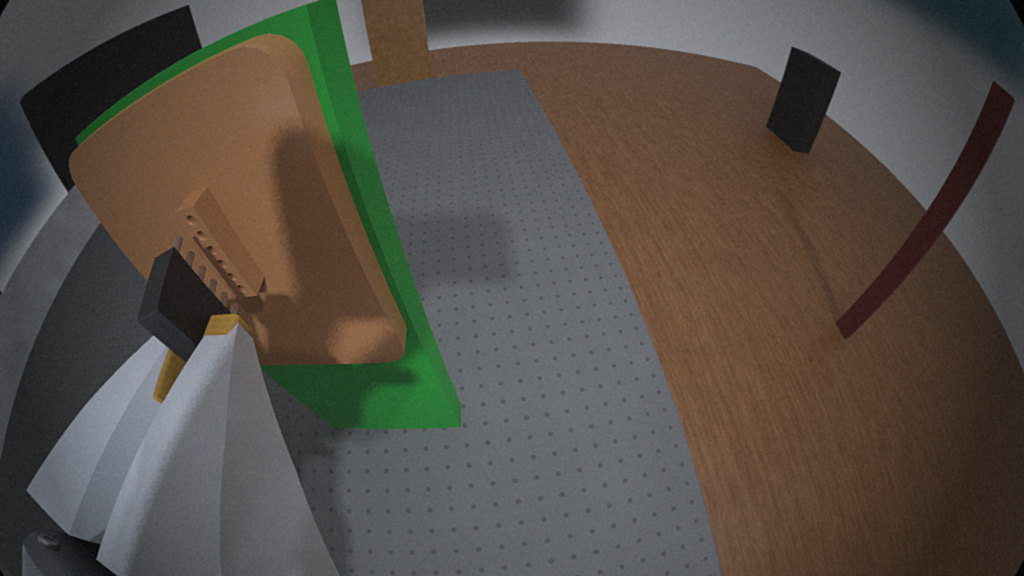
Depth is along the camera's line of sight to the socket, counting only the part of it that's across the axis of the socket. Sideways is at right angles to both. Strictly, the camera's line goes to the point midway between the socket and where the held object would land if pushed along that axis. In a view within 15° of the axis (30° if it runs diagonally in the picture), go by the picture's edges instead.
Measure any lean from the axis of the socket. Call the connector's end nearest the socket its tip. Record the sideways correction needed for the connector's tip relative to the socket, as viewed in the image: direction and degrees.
Right, 12°
